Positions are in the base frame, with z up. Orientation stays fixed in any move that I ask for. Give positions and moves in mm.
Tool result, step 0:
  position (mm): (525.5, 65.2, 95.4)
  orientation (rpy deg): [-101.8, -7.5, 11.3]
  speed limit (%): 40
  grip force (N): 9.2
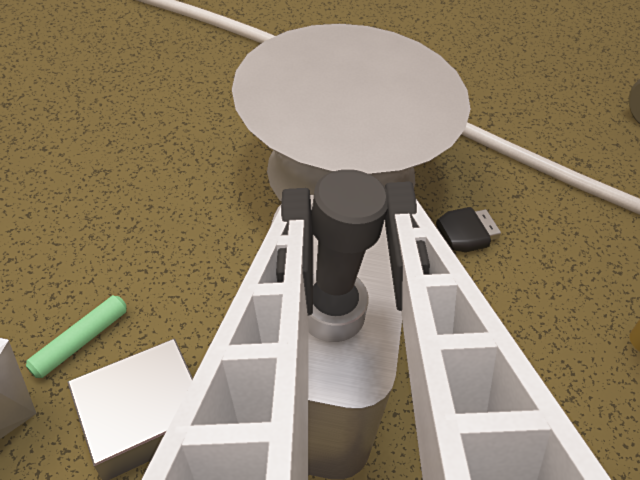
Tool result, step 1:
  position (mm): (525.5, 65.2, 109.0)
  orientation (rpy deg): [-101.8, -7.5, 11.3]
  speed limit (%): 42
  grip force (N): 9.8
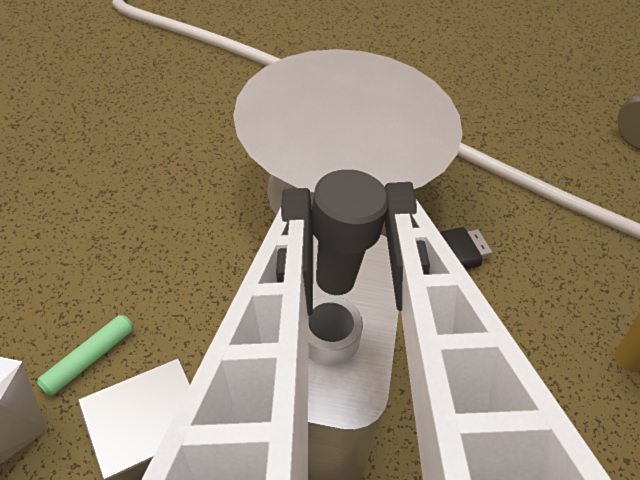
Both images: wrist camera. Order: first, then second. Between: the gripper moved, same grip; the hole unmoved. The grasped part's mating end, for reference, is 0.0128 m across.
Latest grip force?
9.8 N
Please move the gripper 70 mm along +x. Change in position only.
(70.0, 0.0, 0.0)
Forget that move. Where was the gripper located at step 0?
(525.5, 65.2, 95.4)
